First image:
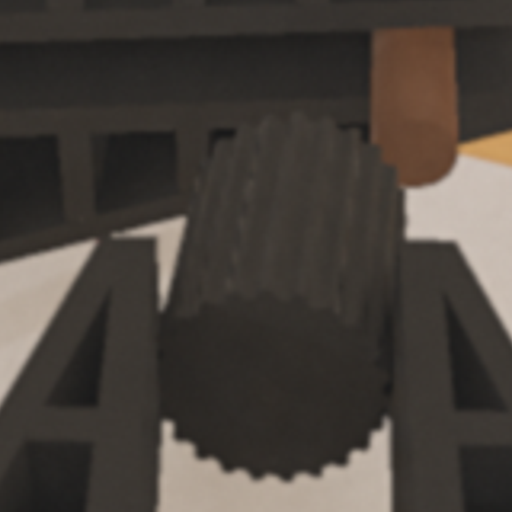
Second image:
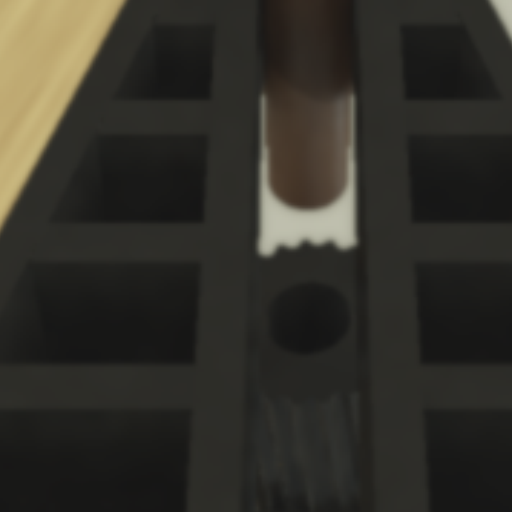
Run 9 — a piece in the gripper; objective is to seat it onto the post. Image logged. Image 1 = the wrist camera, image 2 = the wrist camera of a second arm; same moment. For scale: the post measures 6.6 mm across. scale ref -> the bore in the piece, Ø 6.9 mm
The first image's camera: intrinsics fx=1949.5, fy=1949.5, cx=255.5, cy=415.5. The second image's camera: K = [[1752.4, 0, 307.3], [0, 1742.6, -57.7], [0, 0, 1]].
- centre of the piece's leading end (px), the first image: (299, 207)
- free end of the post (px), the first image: (415, 154)
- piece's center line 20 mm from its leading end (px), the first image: (272, 371)
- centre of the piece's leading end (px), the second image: (308, 317)
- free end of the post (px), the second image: (307, 178)
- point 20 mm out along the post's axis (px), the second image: (307, 314)
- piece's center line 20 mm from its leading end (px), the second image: (332, 454)
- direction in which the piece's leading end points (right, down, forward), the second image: [-0.10, -0.74, -0.66]
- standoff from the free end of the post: 6.8 mm
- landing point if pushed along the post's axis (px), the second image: (308, 269)
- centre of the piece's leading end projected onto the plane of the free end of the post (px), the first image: (302, 151)

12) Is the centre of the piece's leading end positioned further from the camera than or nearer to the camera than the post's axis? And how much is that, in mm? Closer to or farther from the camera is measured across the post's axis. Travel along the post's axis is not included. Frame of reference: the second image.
nearer, 8.6 mm

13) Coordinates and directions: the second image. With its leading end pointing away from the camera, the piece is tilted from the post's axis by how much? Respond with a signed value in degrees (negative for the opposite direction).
4

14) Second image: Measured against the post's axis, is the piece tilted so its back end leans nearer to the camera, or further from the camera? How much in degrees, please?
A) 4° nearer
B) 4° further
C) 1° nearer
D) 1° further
A
